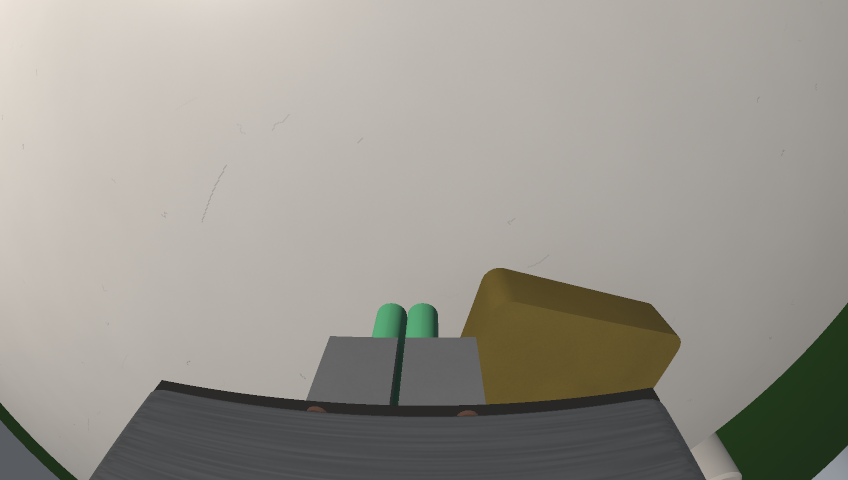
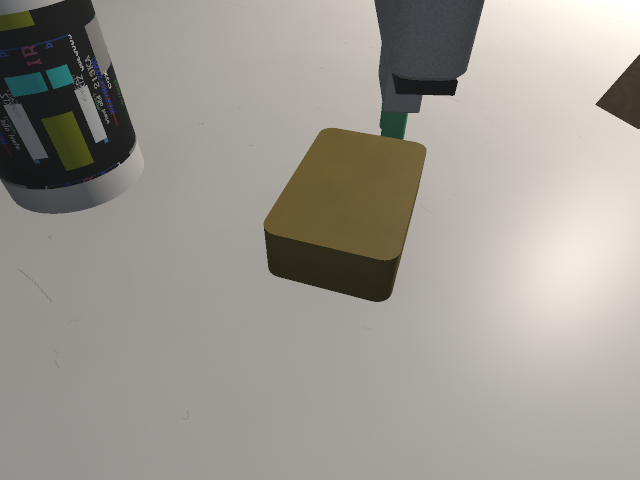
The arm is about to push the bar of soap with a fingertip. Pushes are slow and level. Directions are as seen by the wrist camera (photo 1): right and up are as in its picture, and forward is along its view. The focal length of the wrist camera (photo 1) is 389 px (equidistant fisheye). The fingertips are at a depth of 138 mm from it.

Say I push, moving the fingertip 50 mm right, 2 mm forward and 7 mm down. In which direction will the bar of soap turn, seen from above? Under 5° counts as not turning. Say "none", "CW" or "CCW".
CW

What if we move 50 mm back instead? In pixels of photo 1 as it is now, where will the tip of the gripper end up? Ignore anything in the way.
[398, 359]

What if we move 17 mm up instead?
[407, 270]
